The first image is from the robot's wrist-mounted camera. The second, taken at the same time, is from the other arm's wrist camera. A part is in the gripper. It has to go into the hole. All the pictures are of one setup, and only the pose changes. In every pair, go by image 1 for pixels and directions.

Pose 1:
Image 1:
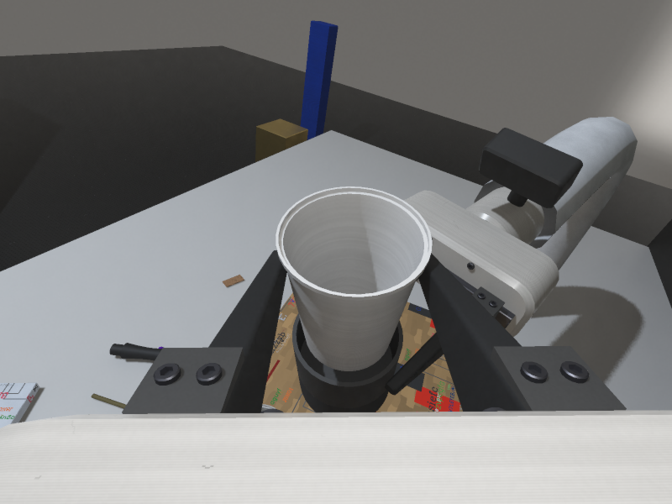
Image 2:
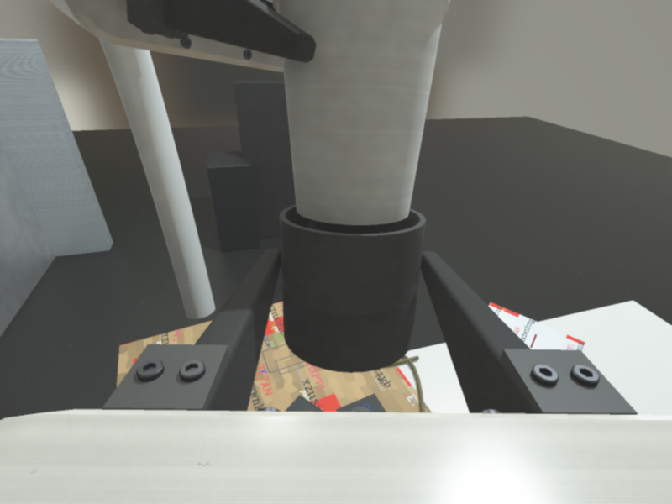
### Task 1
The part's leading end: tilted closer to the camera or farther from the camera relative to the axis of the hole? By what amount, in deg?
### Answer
0 deg

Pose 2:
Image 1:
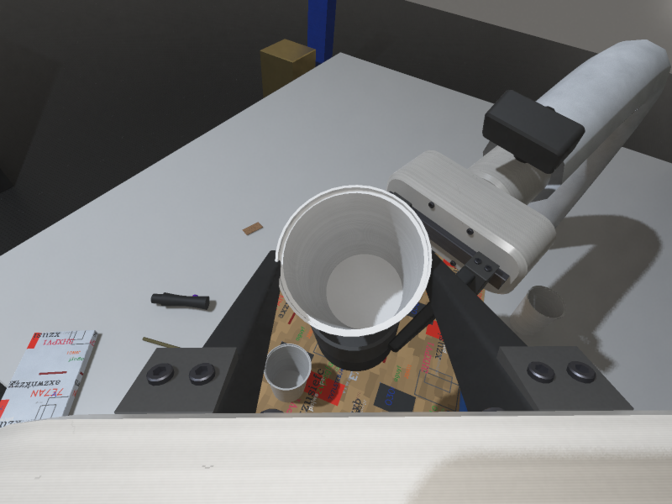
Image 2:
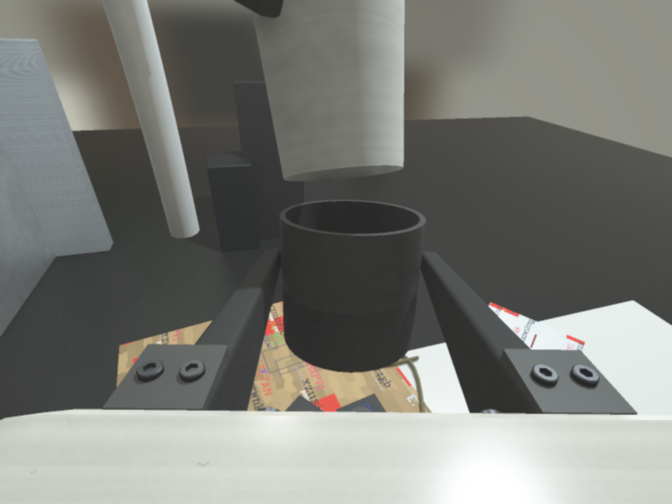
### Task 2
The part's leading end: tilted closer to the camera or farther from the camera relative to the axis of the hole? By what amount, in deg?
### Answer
farther, 14 deg

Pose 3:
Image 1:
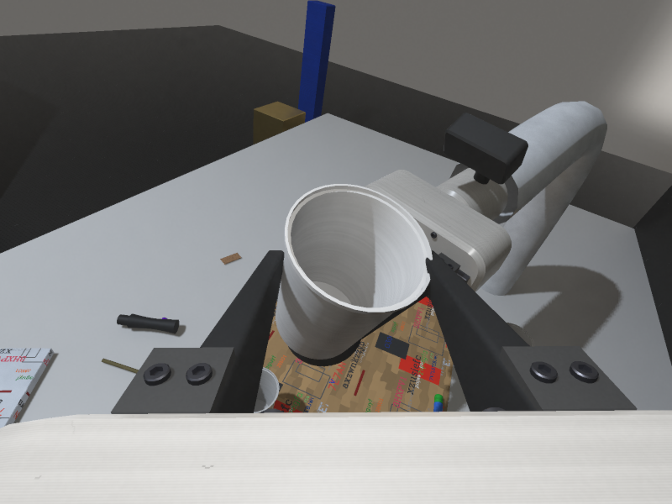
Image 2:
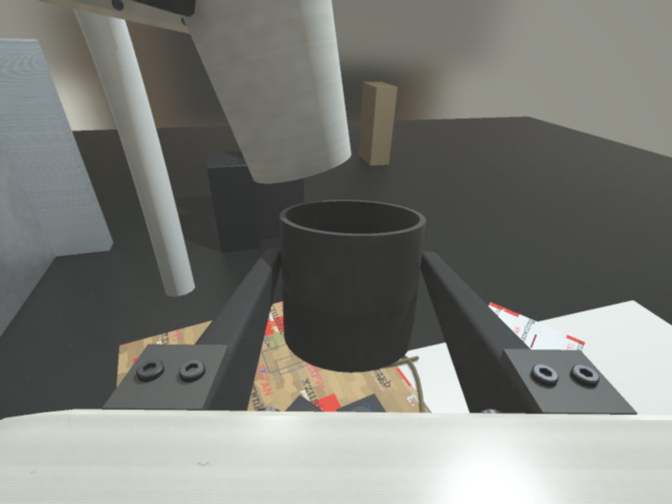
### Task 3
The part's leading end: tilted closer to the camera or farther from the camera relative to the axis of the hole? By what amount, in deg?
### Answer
farther, 6 deg
